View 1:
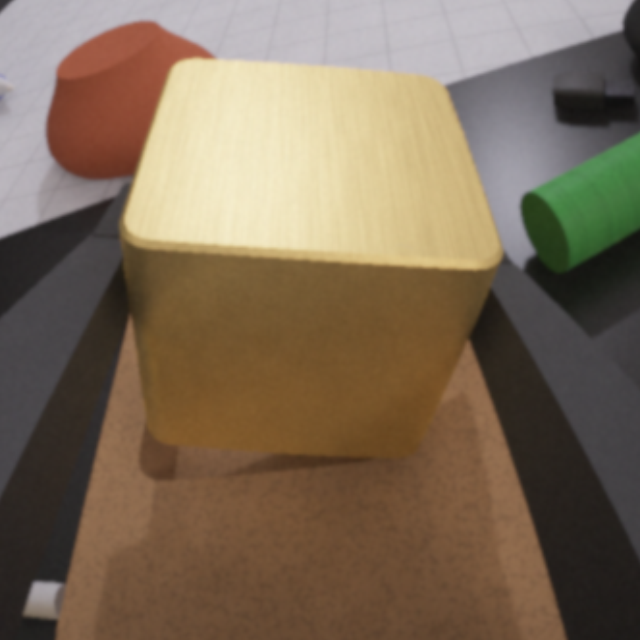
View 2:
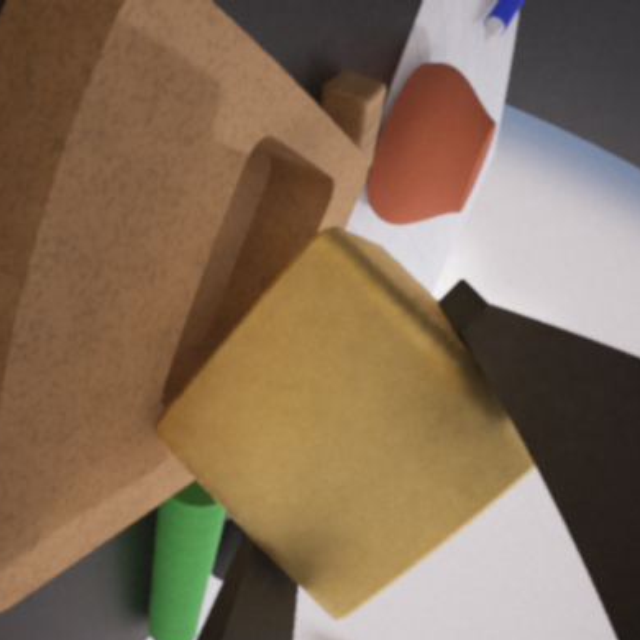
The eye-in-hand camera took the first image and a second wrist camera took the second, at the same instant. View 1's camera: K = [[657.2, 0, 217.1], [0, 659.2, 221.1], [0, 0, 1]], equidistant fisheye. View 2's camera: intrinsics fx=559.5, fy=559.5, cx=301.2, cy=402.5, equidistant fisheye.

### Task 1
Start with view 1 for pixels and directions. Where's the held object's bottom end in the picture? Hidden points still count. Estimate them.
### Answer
(288, 345)

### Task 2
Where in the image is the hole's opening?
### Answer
(266, 363)

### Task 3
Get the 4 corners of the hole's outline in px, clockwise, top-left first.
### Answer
(170, 294), (379, 255), (399, 456), (133, 482)

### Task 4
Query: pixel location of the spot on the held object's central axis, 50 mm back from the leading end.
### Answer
(309, 168)

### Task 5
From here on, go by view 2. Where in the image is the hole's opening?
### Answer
(260, 277)

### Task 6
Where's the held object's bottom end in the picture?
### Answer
(277, 326)

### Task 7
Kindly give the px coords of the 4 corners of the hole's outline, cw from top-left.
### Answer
(259, 127), (338, 181), (261, 370), (154, 415)

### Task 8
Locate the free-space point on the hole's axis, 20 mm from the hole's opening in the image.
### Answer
(334, 310)

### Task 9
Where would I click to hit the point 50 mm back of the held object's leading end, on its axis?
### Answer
(427, 479)

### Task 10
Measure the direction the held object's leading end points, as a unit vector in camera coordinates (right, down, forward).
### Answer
[-0.70, -0.71, 0.08]

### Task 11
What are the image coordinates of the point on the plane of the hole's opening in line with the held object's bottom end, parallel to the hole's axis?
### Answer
(242, 309)

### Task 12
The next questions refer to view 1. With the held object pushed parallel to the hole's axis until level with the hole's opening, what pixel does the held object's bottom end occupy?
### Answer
(299, 370)

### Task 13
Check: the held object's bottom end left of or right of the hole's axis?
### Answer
Right

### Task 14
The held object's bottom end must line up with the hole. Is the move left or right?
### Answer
Left

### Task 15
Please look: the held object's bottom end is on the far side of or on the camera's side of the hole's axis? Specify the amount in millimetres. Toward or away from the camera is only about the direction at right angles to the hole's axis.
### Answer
Camera's side, 6.4 mm

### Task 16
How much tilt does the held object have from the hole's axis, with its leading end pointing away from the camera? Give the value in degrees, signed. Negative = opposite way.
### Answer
8

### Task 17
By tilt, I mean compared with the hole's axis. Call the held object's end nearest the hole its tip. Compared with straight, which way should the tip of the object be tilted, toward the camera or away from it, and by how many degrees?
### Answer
Toward the camera, 8°

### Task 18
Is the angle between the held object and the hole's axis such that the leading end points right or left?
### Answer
Left

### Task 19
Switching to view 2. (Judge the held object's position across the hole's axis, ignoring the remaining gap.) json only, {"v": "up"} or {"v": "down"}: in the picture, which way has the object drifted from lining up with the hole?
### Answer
{"v": "down"}

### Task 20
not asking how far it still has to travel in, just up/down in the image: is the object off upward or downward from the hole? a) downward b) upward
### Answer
a
